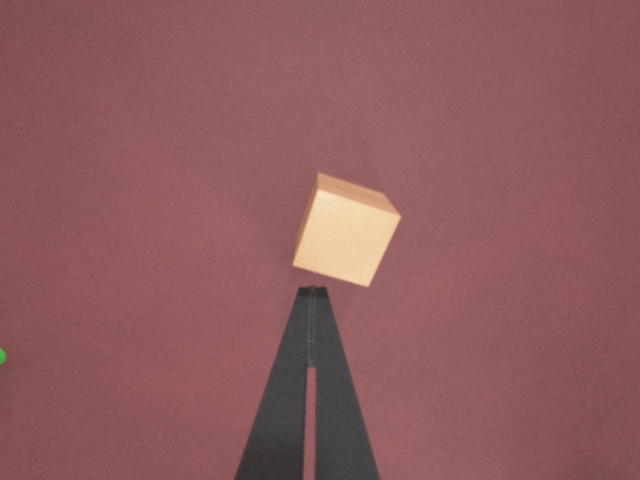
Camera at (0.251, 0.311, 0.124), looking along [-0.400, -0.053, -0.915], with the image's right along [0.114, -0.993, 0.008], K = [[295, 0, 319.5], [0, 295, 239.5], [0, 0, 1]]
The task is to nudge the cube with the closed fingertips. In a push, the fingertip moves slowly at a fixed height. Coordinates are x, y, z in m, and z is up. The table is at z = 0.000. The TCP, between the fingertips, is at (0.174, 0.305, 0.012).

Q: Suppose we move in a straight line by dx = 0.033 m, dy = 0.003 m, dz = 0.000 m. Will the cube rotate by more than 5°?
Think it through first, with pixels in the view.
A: The push goes from (312, 296) to (314, 229).
In the view, it goes mostly up.
The center of mass is at (341, 226).
The push's line passes left of the center of mass.
Pushing up, left of the center of mass, turns it clockwise.
Answer: Yes
